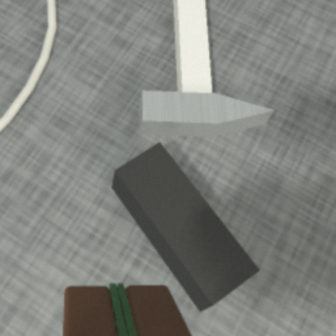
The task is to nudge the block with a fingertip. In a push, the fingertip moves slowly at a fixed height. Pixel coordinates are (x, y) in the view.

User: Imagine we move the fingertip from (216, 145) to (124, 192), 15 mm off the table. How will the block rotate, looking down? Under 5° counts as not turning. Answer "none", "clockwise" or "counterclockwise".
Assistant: counterclockwise
